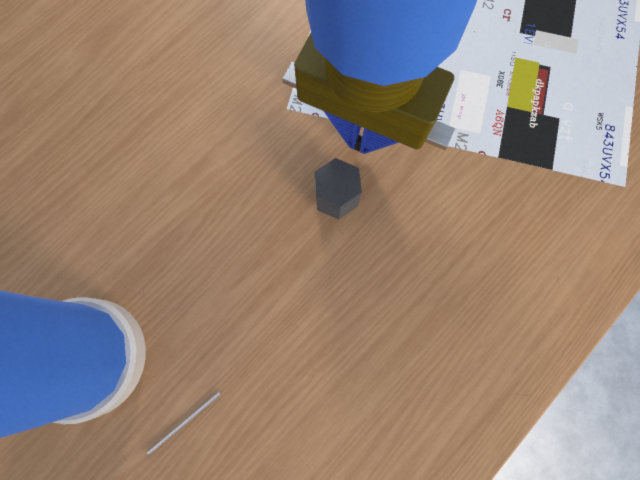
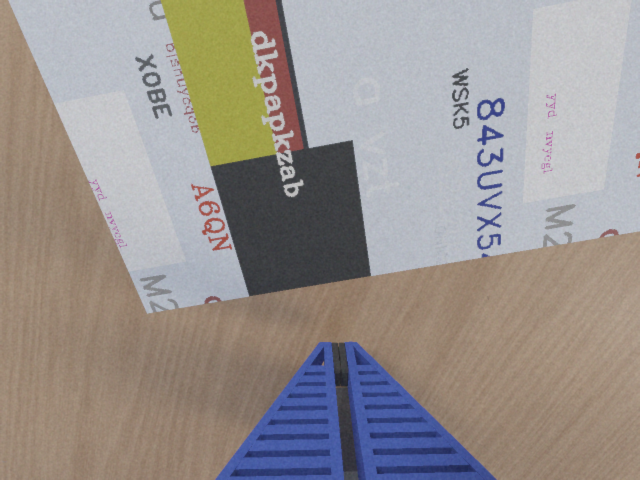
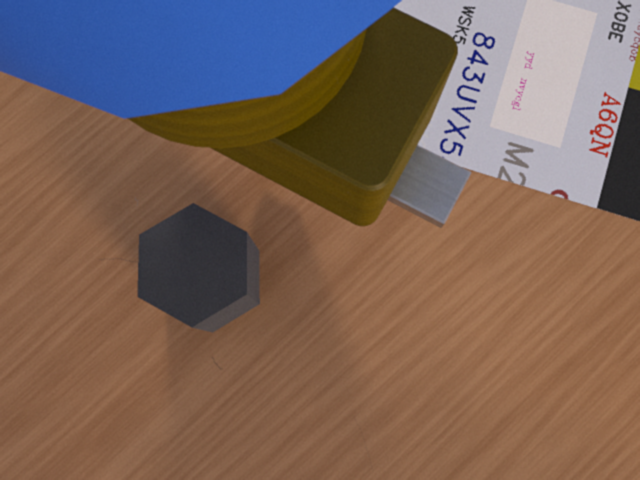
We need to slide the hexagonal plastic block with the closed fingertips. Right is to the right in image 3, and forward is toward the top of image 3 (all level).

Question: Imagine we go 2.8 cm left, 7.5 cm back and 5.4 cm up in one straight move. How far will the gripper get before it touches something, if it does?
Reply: About 3.0 cm
